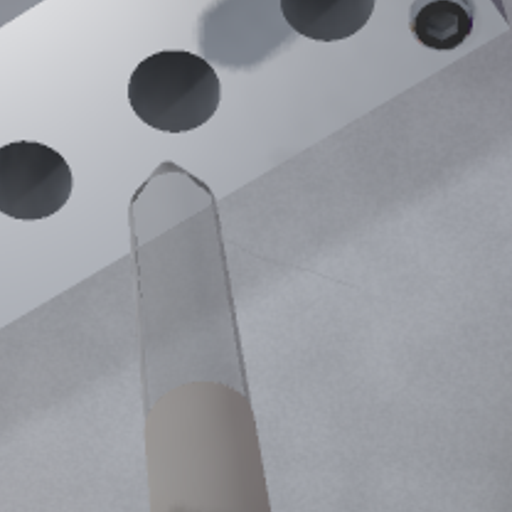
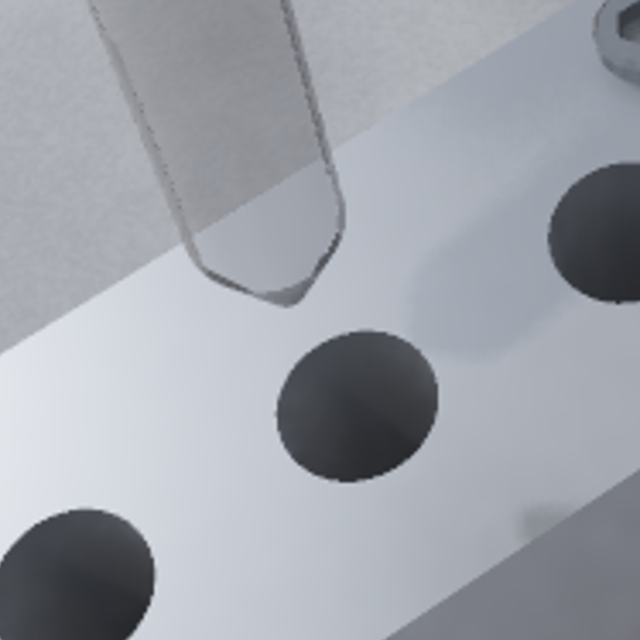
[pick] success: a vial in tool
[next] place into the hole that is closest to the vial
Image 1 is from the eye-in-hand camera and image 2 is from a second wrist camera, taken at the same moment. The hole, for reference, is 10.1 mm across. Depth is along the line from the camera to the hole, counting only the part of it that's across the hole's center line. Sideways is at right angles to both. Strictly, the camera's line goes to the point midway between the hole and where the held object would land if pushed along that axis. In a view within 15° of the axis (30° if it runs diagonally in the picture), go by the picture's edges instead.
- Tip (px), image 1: [167, 170]
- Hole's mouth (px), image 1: [174, 91]
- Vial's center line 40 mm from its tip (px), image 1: [201, 443]
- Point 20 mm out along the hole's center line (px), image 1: [165, 195]
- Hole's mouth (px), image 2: [357, 405]
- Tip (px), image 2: [287, 290]
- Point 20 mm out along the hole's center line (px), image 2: [265, 254]
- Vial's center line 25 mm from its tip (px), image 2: [200, 30]
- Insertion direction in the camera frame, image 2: [0.09, 0.45, 0.89]
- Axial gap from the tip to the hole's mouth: 15.6 mm
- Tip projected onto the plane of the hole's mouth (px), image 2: [357, 404]
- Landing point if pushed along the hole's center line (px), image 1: [174, 91]
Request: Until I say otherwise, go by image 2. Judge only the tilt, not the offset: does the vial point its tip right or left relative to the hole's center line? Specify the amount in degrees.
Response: Left, 6°
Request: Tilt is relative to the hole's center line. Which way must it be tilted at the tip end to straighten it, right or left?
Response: right
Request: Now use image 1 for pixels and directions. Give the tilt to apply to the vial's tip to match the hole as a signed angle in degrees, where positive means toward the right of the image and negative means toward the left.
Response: +6°
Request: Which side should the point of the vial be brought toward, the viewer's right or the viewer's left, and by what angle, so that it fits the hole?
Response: The viewer's right, 6°
